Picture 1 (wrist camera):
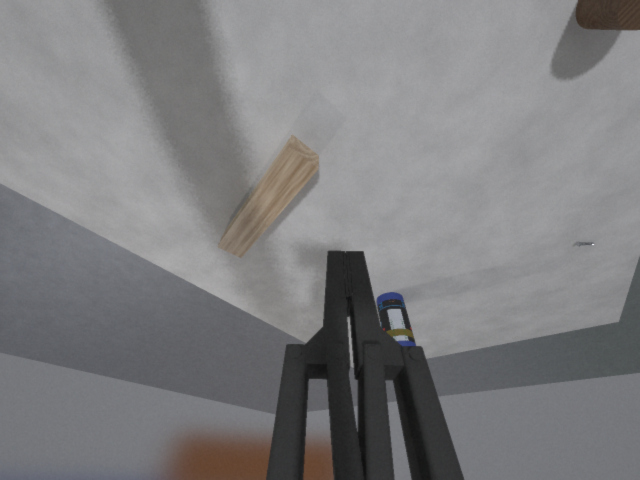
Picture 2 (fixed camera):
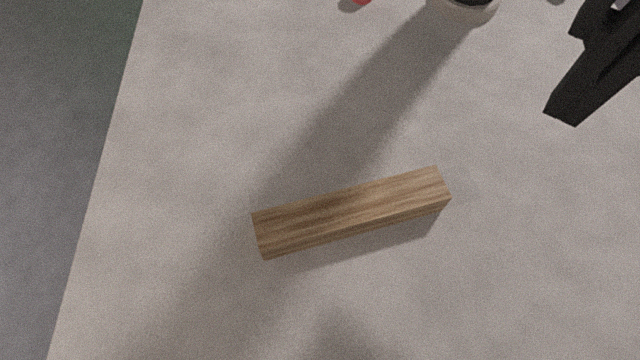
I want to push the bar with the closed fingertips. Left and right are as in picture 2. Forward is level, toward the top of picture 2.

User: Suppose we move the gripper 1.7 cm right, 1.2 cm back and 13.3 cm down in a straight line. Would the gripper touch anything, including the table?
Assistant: No.
